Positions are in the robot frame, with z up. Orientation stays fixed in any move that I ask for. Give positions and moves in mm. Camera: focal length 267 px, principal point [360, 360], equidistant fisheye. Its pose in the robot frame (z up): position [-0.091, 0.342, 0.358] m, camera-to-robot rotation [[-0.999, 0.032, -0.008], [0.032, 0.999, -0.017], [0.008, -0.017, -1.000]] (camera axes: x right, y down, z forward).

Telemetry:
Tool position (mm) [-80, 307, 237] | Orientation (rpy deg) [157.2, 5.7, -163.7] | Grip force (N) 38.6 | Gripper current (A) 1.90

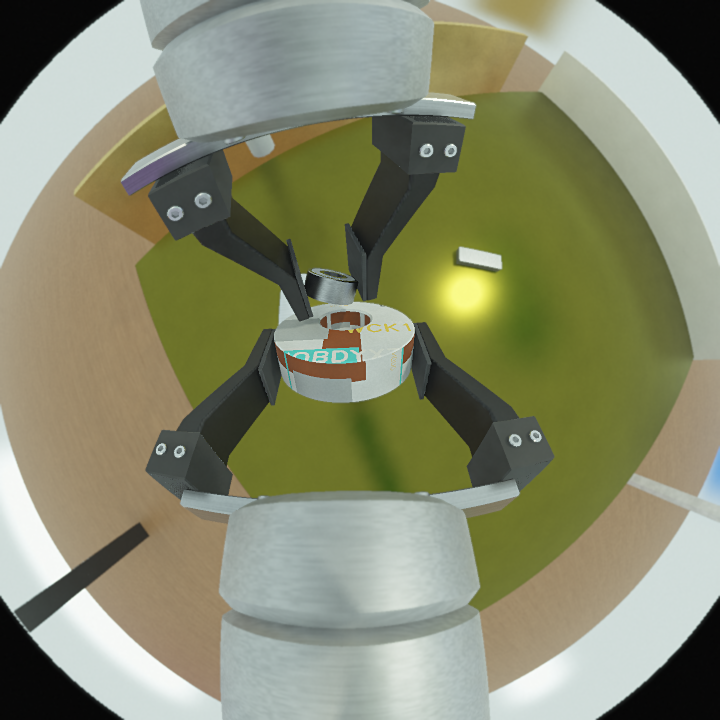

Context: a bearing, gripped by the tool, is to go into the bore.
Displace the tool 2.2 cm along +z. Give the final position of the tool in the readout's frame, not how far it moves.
[-80, 307, 259]

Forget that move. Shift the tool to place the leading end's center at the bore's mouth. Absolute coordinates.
[-87, 317, 229]
